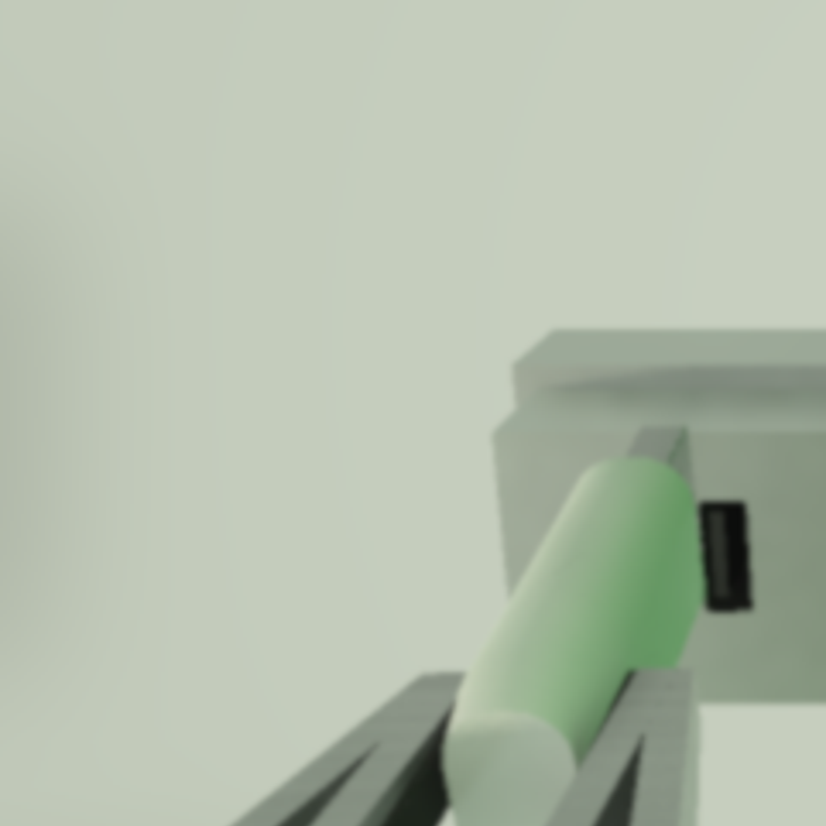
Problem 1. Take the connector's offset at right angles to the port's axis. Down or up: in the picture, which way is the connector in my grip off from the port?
up
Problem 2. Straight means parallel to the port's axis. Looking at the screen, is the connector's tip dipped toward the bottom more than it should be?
No
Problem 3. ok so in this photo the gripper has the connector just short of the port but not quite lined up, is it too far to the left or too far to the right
too far to the left
